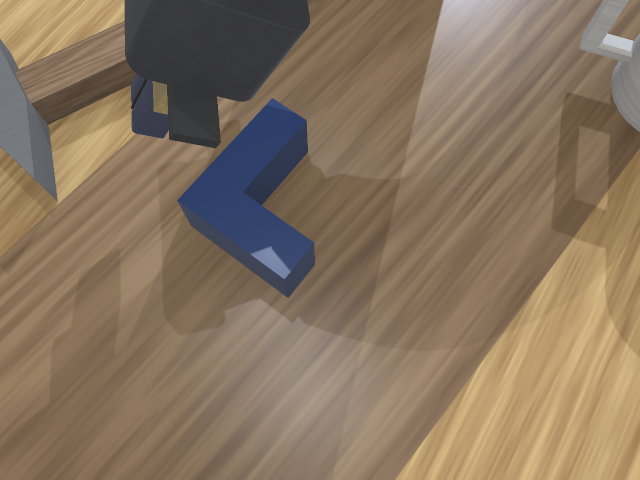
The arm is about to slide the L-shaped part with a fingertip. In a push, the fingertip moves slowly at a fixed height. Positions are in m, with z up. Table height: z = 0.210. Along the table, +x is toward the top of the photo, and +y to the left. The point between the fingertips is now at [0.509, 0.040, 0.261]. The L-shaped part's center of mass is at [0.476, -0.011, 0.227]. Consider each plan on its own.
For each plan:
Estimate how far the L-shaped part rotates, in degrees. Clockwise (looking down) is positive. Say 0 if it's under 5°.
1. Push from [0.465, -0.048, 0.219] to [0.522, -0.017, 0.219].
-29
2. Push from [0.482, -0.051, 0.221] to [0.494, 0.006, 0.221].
-45
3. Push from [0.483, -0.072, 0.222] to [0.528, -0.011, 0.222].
-33
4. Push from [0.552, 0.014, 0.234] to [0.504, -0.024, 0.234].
37
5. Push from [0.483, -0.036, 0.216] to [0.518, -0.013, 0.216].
-33
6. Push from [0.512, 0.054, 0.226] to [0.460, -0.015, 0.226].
-43
